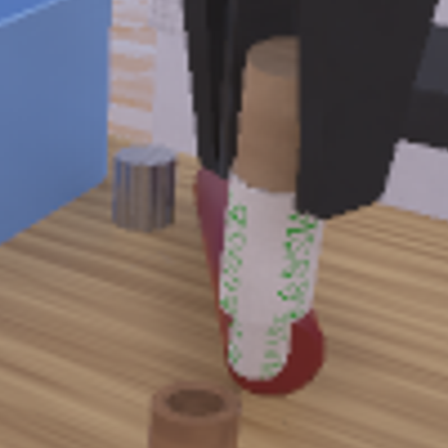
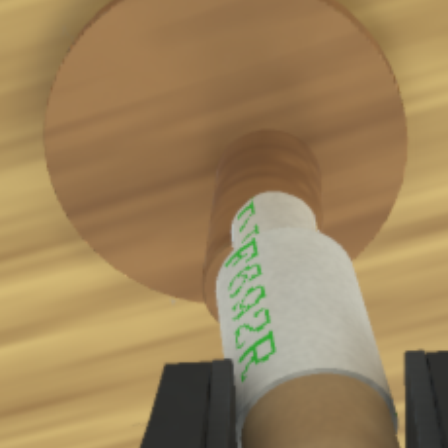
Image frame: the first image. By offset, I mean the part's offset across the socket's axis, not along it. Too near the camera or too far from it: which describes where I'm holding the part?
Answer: Too far from it.

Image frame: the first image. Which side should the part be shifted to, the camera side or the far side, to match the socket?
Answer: The camera side, 6.1 mm.

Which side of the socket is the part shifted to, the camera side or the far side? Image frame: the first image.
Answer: The far side, 6.1 mm.

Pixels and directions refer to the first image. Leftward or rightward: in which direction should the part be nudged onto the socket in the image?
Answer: Leftward

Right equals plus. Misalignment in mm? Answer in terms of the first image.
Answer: 9.2 mm

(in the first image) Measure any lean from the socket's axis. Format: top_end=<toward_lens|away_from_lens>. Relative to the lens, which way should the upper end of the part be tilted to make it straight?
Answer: top_end=away_from_lens

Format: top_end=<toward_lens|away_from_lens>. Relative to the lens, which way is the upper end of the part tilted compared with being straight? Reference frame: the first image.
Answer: top_end=toward_lens
